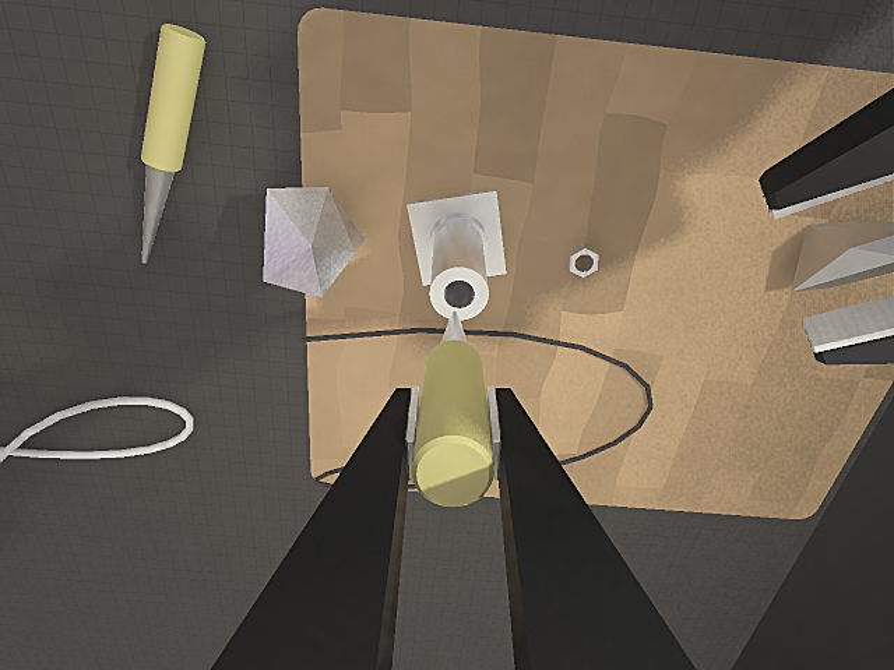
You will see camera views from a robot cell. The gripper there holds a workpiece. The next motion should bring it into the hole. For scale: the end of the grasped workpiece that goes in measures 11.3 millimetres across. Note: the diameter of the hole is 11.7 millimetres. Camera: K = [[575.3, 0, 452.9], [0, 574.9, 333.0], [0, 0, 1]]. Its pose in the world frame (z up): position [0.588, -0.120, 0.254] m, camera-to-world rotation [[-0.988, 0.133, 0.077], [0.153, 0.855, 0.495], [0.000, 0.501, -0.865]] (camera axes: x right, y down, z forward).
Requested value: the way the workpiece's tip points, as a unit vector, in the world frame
[0.02, 0.19, -0.98]

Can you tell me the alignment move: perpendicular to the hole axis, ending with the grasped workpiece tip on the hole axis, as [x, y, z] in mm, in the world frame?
[-1.8, -0.7, 0.0]

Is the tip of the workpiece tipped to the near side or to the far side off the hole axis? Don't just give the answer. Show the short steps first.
If it were straight, the workpiece would be seen about 28° from end-on
It's seen about 17° from end-on
Its tail end leans 28 - 17 = 11° to the near side, so its tip points to the far side
So: Far side

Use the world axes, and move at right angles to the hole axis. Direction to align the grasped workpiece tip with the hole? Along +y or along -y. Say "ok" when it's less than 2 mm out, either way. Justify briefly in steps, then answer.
Move right ≈ 1.7 mm, along [-0.99, 0.14, 0.00]
Move to the far side ≈ -1.0 mm, along [0.14, 0.99, 0.00]
y: 1.7 × 0.14 + -1.0 × 0.99 = -0.8 mm
So: ok

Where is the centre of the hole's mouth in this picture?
(459, 294)

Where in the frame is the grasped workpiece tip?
(454, 314)

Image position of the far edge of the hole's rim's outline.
(459, 308)

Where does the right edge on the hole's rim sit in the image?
(474, 294)

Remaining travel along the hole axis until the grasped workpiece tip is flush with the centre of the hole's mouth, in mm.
13.9 mm

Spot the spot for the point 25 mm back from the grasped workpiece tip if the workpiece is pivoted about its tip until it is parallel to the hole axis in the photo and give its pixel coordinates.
(454, 351)

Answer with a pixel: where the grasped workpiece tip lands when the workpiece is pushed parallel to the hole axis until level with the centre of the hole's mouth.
(454, 296)

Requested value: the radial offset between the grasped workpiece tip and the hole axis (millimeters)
2.0

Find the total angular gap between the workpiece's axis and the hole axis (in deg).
11
